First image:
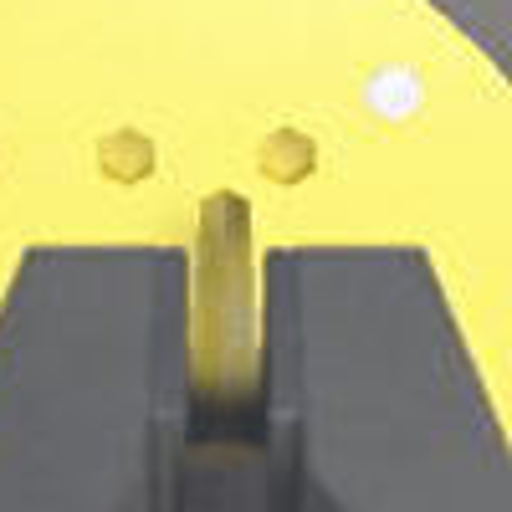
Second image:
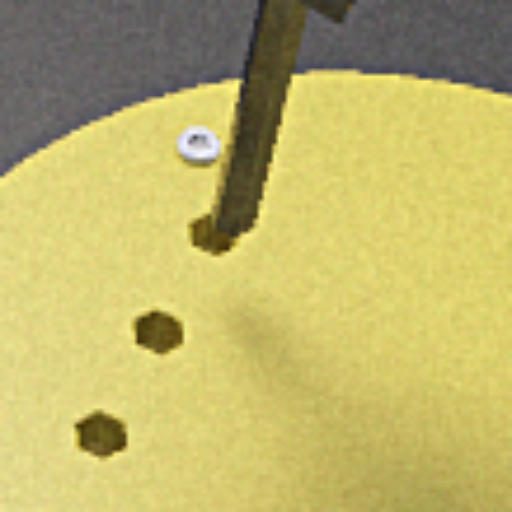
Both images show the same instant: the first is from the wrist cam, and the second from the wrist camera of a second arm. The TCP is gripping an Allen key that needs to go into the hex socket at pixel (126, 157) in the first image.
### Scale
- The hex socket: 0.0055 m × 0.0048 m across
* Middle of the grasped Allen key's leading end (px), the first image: (225, 213)
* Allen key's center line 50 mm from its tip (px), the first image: (225, 397)
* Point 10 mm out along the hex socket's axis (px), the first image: (119, 179)
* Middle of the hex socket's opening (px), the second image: (159, 331)
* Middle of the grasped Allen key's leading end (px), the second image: (232, 221)
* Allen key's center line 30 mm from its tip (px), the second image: (278, 26)
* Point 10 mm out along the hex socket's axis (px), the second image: (171, 273)
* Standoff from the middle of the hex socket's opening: 1.02 cm
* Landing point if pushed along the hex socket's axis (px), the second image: (218, 281)
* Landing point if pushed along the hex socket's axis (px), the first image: (225, 189)
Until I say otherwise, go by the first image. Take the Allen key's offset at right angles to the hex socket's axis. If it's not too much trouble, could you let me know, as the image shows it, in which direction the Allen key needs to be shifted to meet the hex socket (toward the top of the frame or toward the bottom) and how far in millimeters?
Toward the top of the frame, 2.8 mm
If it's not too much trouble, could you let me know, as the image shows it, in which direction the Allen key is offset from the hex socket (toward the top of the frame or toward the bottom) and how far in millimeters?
Toward the bottom of the frame, 2.8 mm
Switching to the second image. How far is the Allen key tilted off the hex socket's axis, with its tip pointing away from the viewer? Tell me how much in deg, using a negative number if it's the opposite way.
0
